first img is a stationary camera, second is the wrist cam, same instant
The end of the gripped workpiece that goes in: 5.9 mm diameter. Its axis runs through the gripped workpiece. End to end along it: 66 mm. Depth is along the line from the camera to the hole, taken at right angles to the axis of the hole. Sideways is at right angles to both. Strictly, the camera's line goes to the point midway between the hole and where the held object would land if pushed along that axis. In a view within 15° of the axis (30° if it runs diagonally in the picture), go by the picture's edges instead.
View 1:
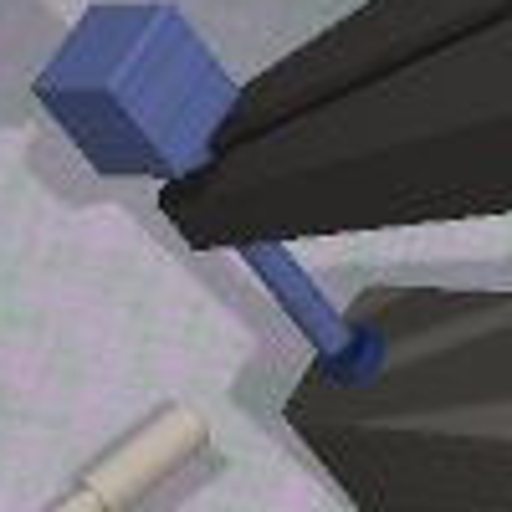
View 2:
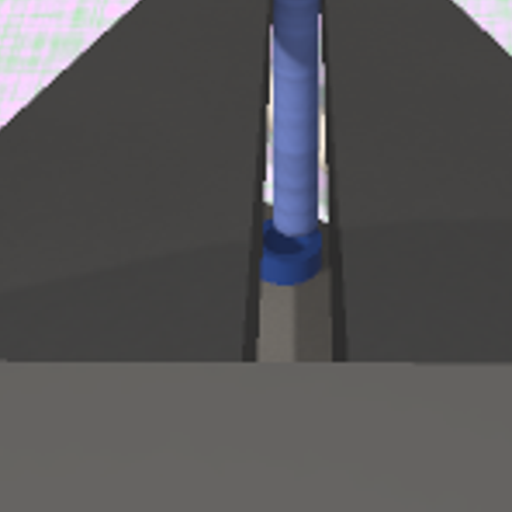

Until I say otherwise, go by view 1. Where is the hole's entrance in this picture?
(348, 347)
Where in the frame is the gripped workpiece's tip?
(337, 345)
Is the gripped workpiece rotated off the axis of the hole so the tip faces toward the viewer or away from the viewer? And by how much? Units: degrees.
0 degrees
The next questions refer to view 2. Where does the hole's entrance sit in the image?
(286, 239)
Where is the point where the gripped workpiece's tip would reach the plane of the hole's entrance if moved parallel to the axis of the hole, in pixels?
(295, 229)
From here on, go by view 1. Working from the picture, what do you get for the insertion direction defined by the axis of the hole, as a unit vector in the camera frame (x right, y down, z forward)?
[0.52, 0.66, 0.55]
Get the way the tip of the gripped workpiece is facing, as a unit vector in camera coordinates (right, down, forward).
[0.52, 0.66, 0.55]
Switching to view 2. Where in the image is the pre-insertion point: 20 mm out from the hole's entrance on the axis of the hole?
(286, 96)
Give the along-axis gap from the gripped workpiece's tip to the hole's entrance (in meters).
0.0001 m
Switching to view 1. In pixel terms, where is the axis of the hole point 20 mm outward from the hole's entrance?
(279, 259)
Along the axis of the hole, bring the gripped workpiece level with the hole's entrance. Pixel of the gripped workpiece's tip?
(337, 346)
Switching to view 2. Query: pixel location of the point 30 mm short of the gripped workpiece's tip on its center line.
(296, 13)
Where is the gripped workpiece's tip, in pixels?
(295, 228)
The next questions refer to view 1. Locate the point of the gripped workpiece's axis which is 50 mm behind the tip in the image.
(158, 118)
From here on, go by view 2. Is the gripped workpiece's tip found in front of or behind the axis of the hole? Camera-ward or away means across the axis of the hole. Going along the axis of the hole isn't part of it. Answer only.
Behind
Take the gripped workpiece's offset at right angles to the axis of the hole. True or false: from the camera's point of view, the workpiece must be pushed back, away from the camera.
False
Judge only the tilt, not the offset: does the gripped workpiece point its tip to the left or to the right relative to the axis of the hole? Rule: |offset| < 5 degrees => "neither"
neither
